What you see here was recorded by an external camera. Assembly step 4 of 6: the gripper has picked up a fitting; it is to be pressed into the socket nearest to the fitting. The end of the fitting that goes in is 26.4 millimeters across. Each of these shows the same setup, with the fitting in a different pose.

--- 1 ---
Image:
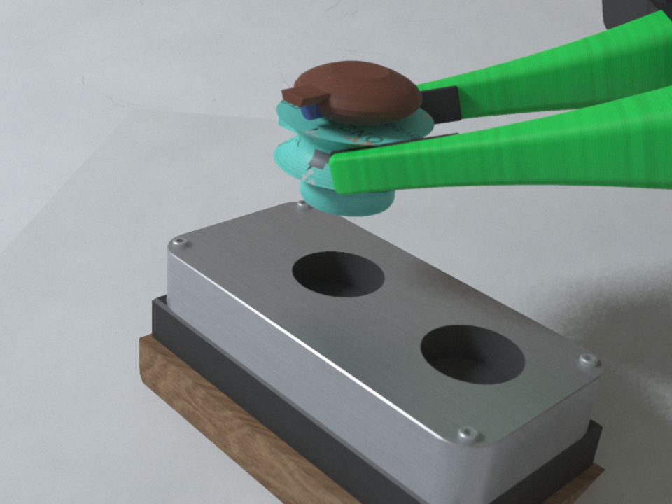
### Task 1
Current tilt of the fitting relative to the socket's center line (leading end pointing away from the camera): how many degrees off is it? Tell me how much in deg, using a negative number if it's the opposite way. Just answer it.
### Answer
0

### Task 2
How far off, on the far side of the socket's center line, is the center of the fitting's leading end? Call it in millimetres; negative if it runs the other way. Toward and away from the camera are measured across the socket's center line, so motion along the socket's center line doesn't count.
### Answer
0

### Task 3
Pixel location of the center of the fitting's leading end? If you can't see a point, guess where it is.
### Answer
(346, 196)

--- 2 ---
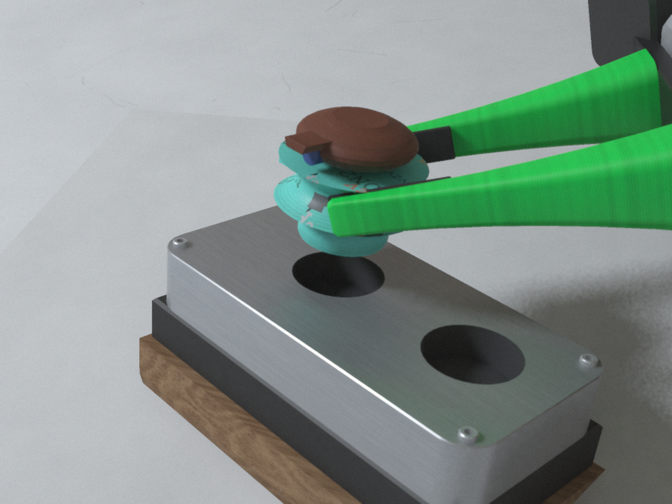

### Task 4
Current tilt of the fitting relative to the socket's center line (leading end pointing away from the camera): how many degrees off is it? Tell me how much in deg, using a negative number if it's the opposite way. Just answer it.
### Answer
1

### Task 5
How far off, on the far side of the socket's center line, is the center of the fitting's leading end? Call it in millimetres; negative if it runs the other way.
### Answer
4

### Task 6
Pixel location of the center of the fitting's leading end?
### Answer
(342, 235)

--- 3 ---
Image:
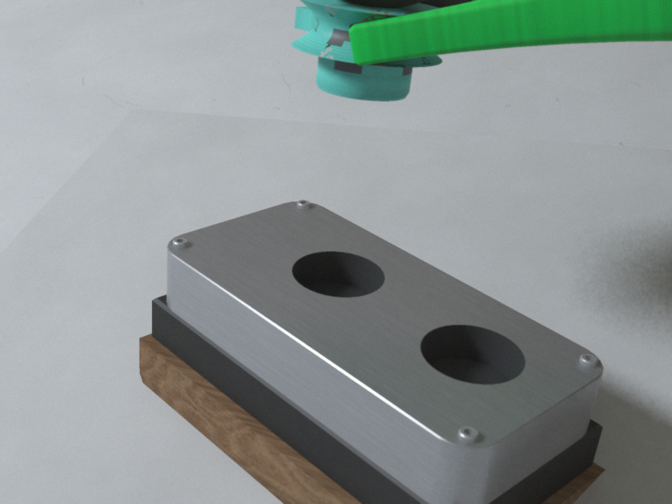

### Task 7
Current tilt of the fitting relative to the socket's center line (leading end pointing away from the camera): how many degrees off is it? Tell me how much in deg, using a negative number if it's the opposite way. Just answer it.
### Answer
-7

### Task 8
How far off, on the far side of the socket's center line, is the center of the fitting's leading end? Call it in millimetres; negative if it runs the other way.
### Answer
17

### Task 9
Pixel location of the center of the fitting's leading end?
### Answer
(362, 90)
